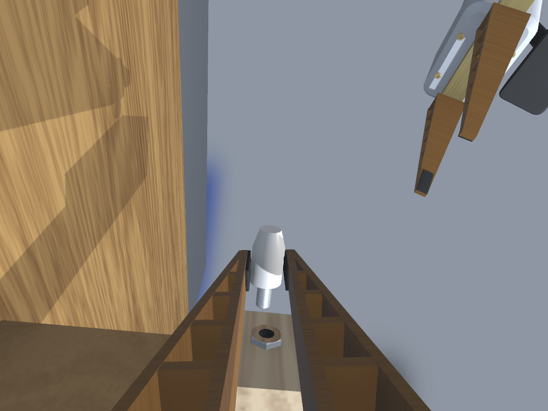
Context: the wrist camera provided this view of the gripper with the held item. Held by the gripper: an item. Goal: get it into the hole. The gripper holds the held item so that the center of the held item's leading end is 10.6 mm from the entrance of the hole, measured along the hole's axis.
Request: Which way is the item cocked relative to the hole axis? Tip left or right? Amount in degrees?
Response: right, 1 degree
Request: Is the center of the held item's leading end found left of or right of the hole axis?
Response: left
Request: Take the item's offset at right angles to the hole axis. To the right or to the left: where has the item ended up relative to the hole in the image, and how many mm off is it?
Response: To the left, 3 mm
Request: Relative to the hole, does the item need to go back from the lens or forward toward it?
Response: Forward toward the lens, 1 mm.
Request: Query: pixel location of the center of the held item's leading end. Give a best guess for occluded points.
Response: (262, 306)
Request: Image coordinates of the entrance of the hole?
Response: (266, 333)
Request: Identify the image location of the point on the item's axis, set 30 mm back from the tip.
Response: (270, 233)
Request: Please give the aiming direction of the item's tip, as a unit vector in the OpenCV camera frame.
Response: [-0.10, 0.95, 0.28]
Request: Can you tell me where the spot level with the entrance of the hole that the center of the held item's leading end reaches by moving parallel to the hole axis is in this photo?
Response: (259, 330)
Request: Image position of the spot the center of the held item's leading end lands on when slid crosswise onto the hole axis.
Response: (269, 308)
